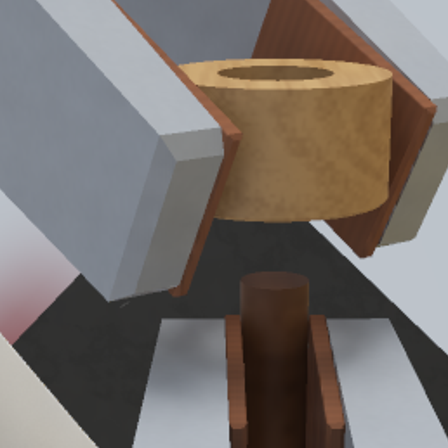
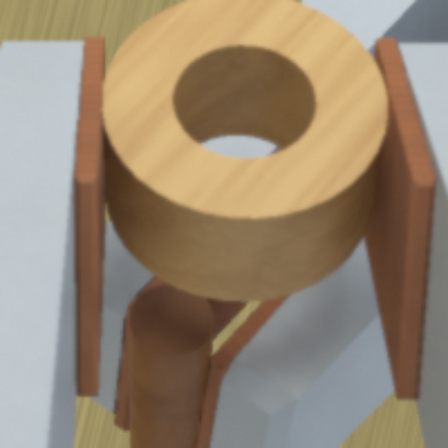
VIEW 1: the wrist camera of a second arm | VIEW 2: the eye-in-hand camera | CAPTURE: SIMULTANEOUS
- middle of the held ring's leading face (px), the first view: (273, 197)
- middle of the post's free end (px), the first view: (274, 280)
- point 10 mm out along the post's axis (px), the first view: (276, 168)
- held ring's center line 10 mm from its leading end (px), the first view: (275, 75)
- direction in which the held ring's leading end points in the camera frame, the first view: [0.01, 0.95, 0.31]
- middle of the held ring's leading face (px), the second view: (238, 189)
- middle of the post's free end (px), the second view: (171, 319)
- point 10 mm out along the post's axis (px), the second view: (173, 241)
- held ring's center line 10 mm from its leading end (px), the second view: (244, 101)
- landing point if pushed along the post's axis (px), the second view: (233, 260)
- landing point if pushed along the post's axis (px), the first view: (272, 301)
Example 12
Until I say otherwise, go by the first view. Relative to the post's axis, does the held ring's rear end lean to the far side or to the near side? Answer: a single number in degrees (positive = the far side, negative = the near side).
0
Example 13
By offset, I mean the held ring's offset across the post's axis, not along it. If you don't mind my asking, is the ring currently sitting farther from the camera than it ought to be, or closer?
closer
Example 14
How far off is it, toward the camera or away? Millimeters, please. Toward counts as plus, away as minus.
+6.8 mm
